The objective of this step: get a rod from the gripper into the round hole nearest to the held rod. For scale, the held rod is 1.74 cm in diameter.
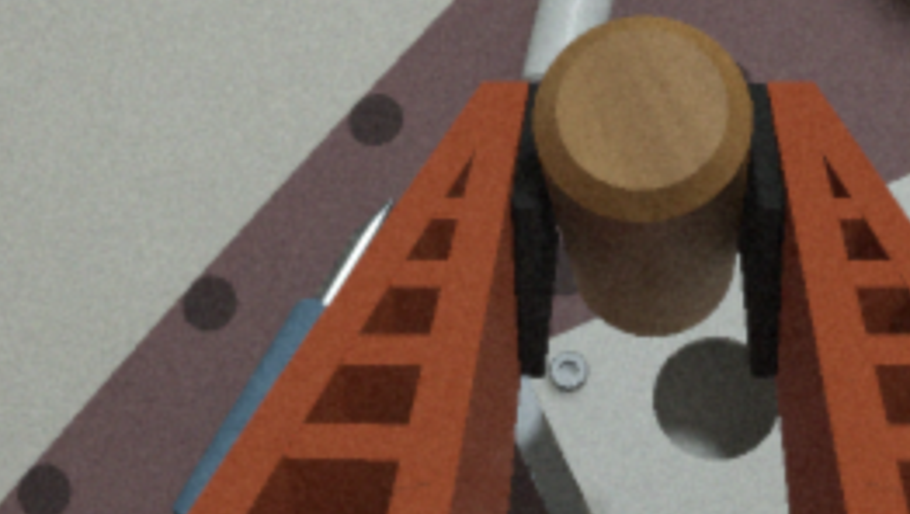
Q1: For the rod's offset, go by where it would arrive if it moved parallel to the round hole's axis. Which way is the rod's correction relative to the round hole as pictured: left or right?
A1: Right
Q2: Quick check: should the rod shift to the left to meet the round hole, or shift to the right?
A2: It should shift to the right.
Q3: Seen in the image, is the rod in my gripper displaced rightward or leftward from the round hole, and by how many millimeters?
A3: Leftward, 8.8 mm
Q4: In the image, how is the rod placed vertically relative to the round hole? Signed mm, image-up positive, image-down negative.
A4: +2.4 mm
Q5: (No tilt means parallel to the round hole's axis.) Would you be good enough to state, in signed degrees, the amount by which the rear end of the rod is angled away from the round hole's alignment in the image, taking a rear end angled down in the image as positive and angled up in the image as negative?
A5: +3°
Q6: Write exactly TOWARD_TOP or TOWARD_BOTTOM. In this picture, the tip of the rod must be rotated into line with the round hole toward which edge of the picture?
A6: TOWARD_BOTTOM
